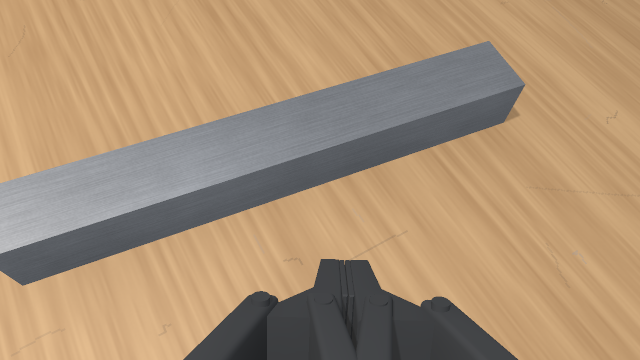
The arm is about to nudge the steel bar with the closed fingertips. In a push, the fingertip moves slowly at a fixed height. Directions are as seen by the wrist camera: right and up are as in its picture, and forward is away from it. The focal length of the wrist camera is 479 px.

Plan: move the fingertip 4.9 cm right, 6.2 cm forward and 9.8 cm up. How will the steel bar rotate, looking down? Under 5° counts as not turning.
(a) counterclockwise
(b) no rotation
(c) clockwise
a

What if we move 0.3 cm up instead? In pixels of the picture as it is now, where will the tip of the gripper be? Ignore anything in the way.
[342, 283]

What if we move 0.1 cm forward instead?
[343, 291]
